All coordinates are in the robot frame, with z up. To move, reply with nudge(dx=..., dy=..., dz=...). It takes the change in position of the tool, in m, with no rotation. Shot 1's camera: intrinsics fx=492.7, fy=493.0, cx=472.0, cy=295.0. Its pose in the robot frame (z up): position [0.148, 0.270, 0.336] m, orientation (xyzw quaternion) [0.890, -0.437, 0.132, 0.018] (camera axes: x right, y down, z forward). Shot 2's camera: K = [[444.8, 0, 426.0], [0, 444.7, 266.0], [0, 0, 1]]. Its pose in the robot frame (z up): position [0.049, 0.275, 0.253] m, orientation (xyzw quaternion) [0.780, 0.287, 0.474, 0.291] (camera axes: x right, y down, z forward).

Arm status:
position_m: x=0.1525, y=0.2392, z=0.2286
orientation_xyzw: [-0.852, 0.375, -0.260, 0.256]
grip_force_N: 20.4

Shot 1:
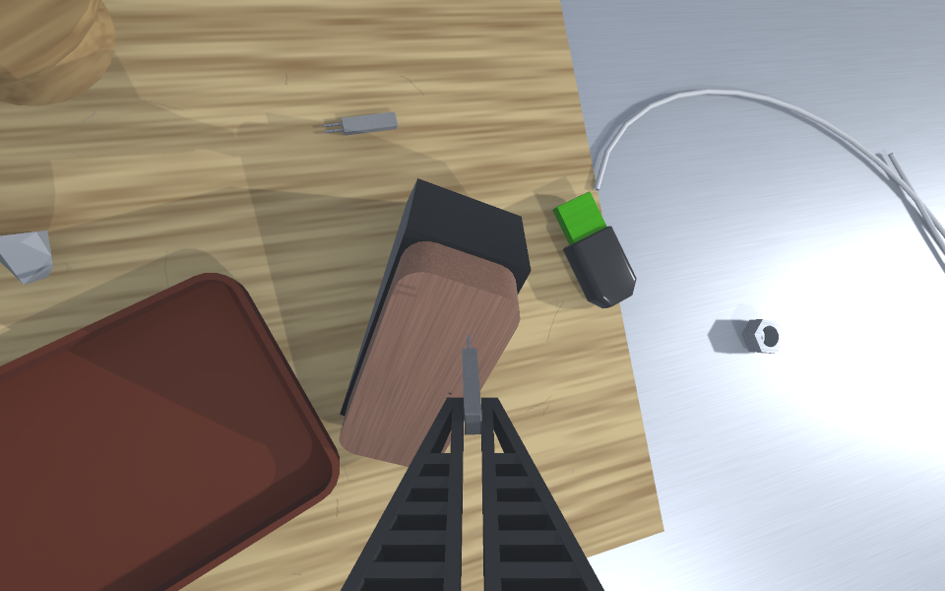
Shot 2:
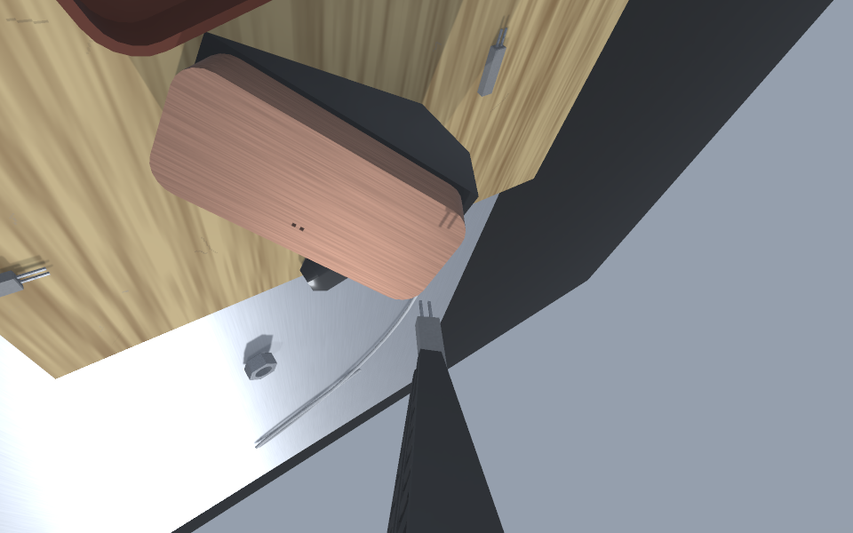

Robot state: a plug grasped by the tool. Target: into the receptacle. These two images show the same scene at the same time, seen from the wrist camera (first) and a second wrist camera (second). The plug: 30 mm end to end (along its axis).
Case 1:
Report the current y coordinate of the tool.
0.2392 m
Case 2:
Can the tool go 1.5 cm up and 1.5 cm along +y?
nudge(dx=0.0000, dy=0.0150, dz=0.0150)
